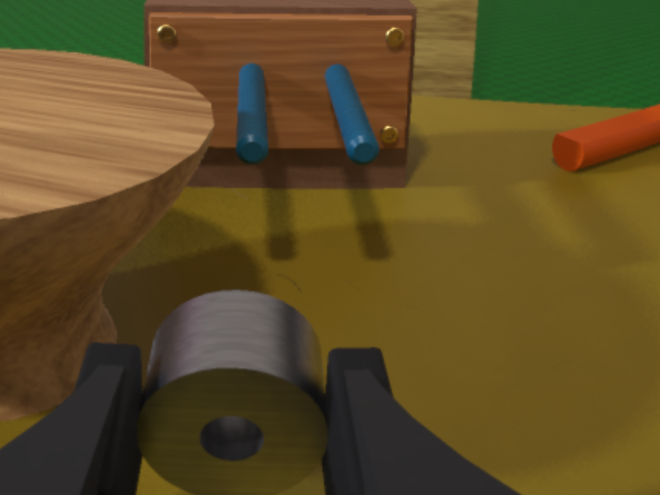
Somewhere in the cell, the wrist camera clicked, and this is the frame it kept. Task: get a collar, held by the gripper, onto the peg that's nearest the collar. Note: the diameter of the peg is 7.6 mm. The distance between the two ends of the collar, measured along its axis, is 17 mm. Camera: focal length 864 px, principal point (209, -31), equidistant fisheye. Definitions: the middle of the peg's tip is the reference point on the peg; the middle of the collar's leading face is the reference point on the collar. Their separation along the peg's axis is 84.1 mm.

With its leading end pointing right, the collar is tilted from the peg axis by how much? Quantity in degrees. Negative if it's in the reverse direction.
1
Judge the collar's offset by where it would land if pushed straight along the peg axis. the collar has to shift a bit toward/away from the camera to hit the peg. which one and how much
away, 0.8 mm
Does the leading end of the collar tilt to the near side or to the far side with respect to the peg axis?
Near side
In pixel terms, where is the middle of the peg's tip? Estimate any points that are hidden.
(252, 151)
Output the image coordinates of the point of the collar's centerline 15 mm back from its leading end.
(232, 427)
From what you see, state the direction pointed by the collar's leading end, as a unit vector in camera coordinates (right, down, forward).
[0.06, -0.21, 0.98]
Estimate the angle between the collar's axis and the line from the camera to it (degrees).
38 degrees
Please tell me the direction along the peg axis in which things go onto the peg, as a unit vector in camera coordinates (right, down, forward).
[0.04, -0.16, 0.99]
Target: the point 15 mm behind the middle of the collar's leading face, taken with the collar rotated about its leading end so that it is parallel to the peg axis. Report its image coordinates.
(234, 422)
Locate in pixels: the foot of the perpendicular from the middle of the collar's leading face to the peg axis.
(253, 362)
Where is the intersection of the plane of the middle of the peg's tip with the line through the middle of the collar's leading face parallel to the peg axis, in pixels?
(242, 148)
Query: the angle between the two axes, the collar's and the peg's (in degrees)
3 degrees
